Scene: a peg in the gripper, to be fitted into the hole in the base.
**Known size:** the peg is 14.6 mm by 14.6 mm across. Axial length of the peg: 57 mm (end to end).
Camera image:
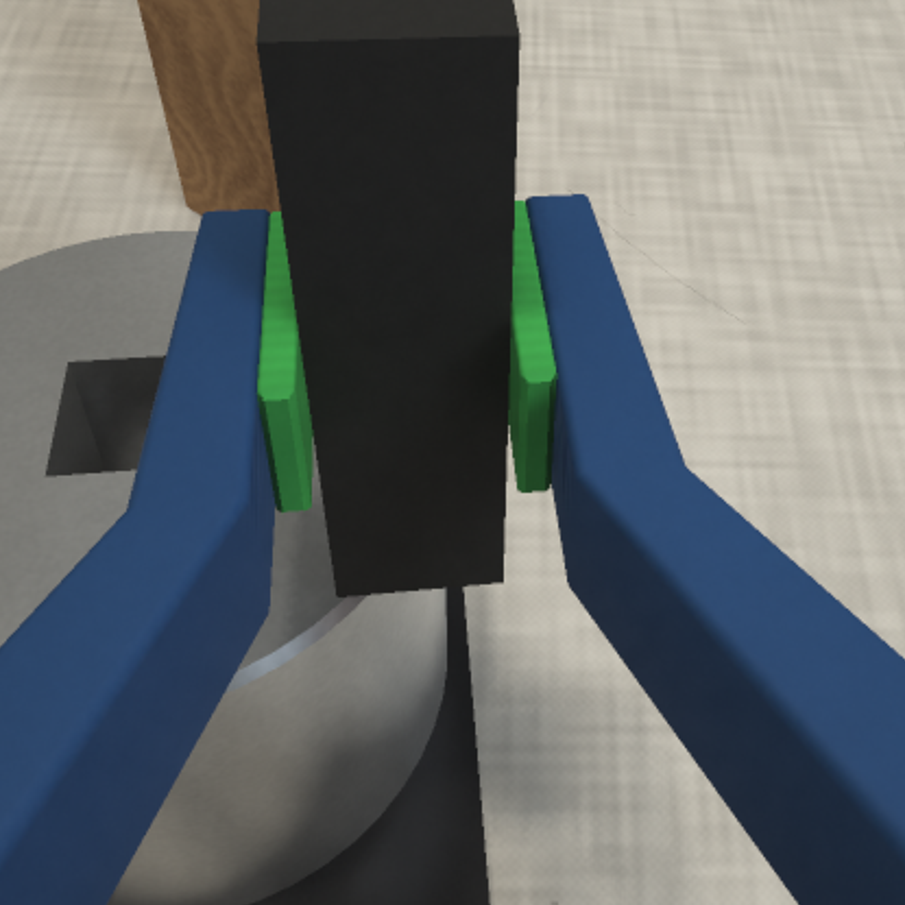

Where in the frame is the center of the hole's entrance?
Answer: [133, 411]
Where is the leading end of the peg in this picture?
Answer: [417, 521]
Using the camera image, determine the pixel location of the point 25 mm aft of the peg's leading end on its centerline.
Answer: [406, 336]
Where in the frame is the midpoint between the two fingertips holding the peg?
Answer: [402, 263]
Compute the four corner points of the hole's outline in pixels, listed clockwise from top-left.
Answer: [67, 361], [214, 352], [203, 465], [44, 476]
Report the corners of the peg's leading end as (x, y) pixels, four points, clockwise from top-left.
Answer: [336, 463], [489, 452], [503, 582], [336, 597]
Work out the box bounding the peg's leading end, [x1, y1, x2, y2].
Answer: [336, 452, 503, 597]
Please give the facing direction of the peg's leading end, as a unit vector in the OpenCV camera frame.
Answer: [-0.06, 0.71, 0.70]
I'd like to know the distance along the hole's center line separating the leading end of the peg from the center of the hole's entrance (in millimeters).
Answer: 4.7 mm
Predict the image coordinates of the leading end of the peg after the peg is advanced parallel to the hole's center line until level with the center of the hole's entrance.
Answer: [418, 549]
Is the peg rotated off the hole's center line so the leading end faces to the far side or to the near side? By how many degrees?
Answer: 0 deg
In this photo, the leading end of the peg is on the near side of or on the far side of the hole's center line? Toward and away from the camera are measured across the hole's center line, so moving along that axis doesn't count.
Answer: near side
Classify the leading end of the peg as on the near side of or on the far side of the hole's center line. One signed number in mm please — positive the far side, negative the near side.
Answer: -24.2
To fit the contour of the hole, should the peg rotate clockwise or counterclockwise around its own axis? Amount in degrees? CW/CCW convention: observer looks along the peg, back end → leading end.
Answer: 0 deg
